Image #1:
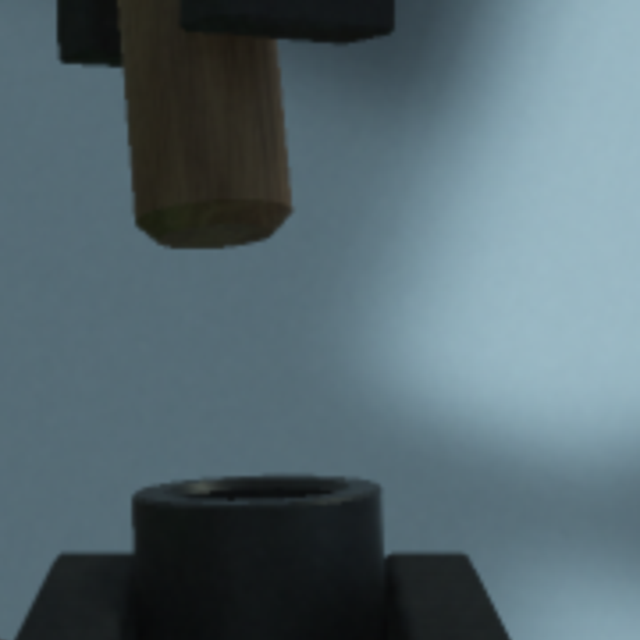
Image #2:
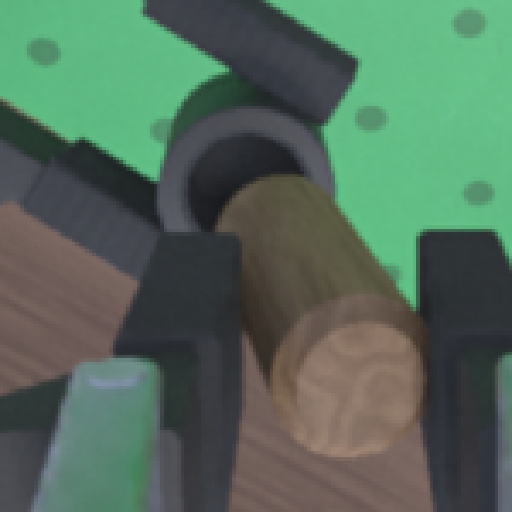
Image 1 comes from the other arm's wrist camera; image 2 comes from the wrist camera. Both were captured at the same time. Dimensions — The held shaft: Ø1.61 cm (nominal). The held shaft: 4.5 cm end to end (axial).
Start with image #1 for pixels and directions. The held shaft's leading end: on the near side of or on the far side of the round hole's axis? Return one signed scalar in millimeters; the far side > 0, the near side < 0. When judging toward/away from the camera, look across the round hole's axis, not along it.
2.4

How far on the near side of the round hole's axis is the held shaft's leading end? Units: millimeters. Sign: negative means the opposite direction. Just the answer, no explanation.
-2.4

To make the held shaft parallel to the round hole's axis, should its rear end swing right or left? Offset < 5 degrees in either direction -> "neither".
neither

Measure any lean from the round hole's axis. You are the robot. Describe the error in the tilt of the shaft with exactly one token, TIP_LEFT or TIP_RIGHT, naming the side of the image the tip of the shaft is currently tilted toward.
TIP_RIGHT

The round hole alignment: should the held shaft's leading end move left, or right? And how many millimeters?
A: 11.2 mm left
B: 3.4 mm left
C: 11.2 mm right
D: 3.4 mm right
D

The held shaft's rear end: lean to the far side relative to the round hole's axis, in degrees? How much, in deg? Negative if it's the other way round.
8

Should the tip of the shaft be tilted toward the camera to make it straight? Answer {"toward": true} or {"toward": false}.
{"toward": false}

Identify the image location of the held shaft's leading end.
(215, 237)

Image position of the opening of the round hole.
(257, 488)

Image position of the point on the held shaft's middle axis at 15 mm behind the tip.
(203, 93)

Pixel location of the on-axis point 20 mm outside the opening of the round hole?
(250, 288)

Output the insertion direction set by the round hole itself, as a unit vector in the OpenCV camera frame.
[0.03, 1.00, 0.03]

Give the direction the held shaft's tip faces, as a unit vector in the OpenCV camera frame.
[0.09, 0.99, -0.11]

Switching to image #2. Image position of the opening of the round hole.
(246, 193)

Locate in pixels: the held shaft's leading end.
(278, 234)

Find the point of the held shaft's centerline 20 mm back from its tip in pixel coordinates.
(309, 291)

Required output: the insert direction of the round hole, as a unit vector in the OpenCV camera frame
[-0.10, -0.13, 0.99]

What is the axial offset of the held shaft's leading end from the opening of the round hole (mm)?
25.4 mm

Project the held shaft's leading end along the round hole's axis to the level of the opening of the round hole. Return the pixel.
(273, 181)

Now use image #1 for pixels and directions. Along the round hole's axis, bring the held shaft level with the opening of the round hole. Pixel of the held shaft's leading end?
(223, 486)

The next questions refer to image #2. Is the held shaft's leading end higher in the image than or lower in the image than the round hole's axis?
higher
